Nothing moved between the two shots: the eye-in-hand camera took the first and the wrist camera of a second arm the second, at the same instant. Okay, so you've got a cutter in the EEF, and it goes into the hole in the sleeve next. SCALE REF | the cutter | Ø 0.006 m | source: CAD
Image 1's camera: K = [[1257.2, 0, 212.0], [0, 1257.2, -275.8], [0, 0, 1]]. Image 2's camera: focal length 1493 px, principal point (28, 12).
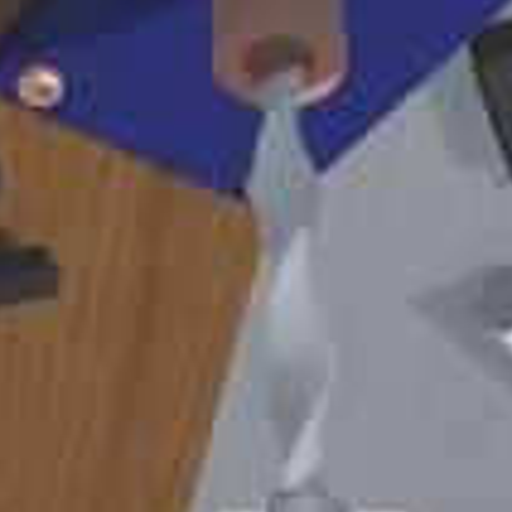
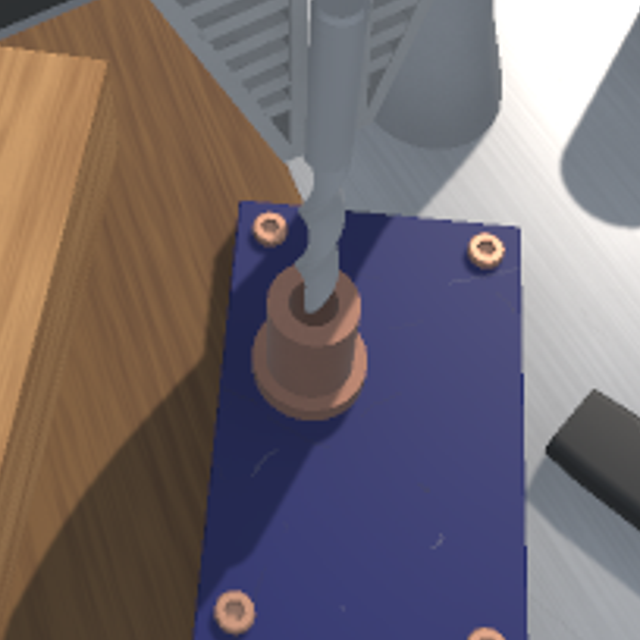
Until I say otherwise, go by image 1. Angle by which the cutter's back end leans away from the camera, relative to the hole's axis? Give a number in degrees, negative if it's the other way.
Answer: 0.3
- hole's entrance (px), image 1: (279, 61)
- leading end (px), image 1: (280, 84)
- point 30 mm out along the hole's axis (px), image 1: (297, 359)
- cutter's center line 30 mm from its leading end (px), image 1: (298, 397)
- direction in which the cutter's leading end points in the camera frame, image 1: [0.00, -0.54, 0.84]
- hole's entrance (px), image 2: (313, 303)
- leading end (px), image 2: (314, 294)
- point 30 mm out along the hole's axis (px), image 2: (322, 197)
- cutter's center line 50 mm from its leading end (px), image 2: (331, 98)
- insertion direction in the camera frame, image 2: [0.12, 0.60, 0.79]
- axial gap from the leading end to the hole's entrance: 2.8 mm
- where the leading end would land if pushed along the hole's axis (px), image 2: (313, 303)
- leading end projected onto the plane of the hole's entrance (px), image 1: (279, 61)
